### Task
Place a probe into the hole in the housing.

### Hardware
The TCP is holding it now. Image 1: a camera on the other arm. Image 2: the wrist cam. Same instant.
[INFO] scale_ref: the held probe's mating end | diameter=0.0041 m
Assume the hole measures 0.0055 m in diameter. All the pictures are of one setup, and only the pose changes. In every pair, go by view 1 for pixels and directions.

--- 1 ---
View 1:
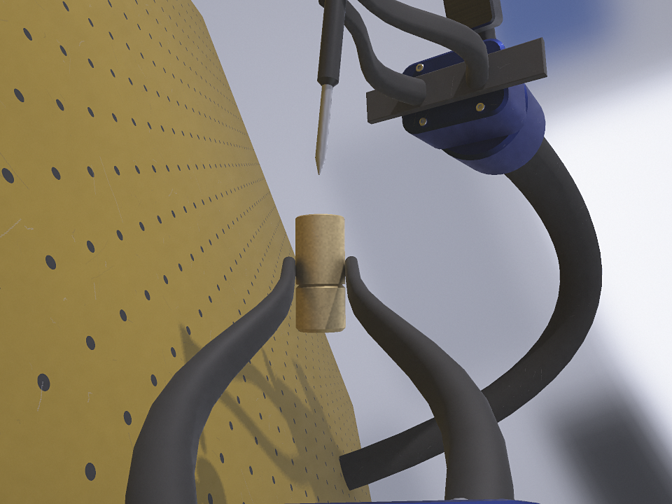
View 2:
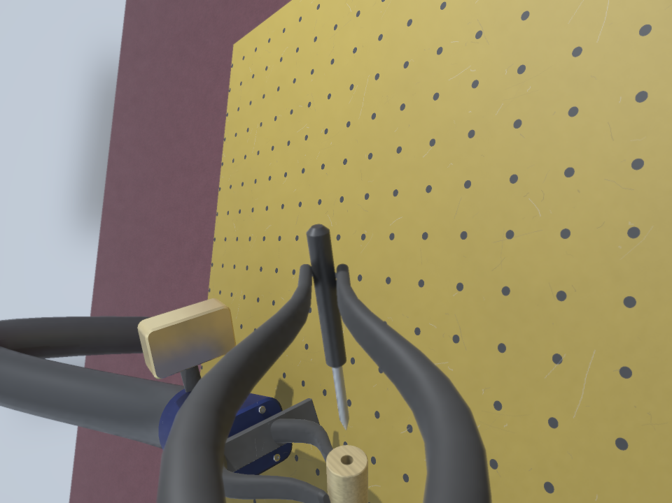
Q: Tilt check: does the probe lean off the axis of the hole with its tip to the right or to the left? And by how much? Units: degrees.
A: 5.7 deg left
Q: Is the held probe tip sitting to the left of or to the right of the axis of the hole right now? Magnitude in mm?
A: 0 mm
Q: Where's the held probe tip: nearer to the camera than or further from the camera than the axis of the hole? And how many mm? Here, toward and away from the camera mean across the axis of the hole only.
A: 1 mm nearer
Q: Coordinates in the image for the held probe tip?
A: (319, 174)
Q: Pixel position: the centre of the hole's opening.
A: (320, 217)

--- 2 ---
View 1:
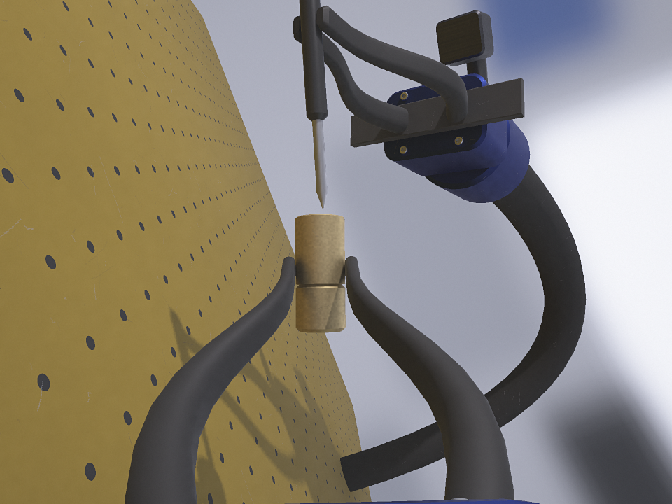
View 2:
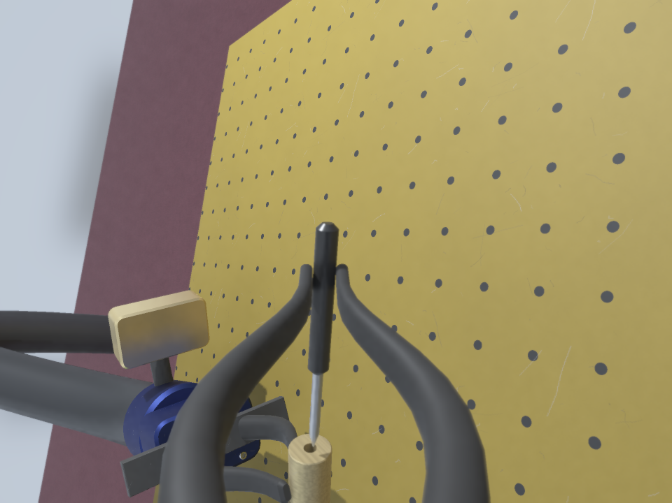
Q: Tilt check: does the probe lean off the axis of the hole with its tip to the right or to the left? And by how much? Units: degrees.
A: 3.2 deg right
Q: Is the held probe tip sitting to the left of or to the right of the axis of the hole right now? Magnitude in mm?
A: 1 mm right
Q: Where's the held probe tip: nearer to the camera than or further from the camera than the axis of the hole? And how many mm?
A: 4 mm further
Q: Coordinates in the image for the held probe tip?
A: (323, 208)
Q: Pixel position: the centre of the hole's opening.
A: (320, 217)
